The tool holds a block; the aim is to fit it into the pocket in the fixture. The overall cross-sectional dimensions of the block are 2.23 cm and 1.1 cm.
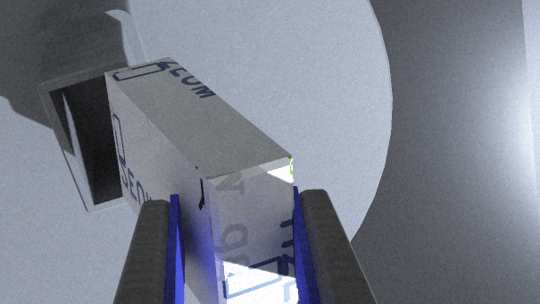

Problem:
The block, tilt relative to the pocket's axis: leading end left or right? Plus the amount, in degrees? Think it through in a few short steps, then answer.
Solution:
Leading end at (144, 126)
30 mm back along its center line: (220, 208)
If it were straight, that would be at (158, 228)
The difference has a component of 64.3 px right
At about 7.53 px/mm, that's 64.3 / 7.53 = 8.5 mm
Its rear end leans asin(8.5 / 30) = 16° that way, so its leading end points left
So: 16 deg left
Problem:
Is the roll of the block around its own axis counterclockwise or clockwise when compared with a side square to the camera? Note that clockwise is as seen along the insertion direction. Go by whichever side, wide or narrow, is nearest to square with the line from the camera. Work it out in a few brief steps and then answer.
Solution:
Across its leading end, its midline runs from (116, 133) to (171, 119)
Square to the camera, that would run from (123, 145) to (165, 106)
So it's rolled about 31° clockwise
So: Clockwise
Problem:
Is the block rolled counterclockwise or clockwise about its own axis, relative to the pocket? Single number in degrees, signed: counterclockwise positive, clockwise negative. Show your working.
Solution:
Across its leading end, its midline runs from (116, 133) to (171, 119)
Matched to the pocket, that would run from (118, 138) to (170, 114)
So it's rolled about 11° clockwise
So: -11
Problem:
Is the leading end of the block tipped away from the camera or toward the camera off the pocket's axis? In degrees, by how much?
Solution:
3 deg away
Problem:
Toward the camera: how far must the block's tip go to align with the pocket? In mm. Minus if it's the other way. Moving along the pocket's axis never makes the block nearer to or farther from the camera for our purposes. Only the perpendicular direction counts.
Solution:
-3.5
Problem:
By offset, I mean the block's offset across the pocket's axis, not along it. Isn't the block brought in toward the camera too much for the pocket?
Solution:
Yes
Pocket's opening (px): (105, 140)
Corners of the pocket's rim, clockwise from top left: (48, 91), (117, 70), (158, 186), (94, 205)
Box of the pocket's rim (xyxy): [48, 70, 158, 205]
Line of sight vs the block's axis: 30 deg
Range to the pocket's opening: 13.7 cm
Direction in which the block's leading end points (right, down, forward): [-0.40, -0.37, 0.84]
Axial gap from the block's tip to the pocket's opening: 2.8 mm
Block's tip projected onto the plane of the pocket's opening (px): (143, 118)
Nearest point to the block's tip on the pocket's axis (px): (105, 148)
